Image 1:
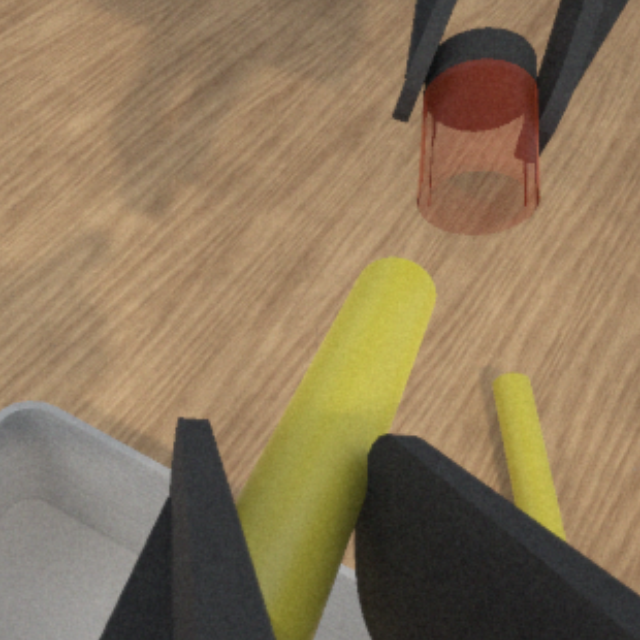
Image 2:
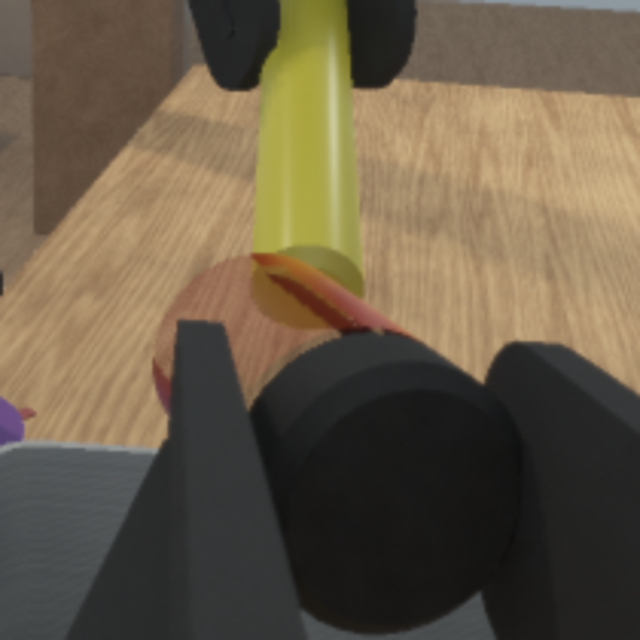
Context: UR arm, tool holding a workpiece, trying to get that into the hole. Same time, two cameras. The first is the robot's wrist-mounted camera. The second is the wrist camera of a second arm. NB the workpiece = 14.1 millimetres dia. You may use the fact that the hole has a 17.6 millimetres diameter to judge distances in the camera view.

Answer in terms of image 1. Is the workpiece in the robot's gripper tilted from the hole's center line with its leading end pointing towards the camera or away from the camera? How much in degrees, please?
away, 31°
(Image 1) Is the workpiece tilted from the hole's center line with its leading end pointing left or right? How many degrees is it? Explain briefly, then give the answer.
Leading end at (397, 288)
50 mm back along its center line: (323, 452)
If it were straight, that would be at (378, 565)
The difference has a component of 48.7 px left
At about 7.2 px/mm, that's 48.7 / 7.2 = 6.8 mm
Its back end leans asin(6.8 / 50) = 8° that way, so its leading end points right
Final answer: right, 8°
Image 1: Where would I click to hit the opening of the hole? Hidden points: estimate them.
(477, 201)
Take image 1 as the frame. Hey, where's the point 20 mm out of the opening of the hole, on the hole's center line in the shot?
(475, 289)
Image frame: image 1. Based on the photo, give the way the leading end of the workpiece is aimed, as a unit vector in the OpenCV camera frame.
[0.43, -0.48, 0.77]
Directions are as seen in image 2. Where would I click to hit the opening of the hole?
(256, 356)
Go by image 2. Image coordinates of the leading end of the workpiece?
(307, 298)
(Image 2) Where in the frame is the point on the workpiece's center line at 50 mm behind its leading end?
(305, 85)
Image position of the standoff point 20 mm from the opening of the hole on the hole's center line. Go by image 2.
(204, 304)
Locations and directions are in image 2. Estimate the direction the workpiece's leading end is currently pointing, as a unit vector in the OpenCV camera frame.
[-0.09, 0.57, -0.81]
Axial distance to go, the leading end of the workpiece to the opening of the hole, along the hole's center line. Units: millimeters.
22.5 mm
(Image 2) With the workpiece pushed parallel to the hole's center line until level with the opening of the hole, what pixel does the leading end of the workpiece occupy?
(381, 355)
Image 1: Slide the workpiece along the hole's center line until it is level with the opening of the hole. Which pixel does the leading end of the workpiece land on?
(403, 190)
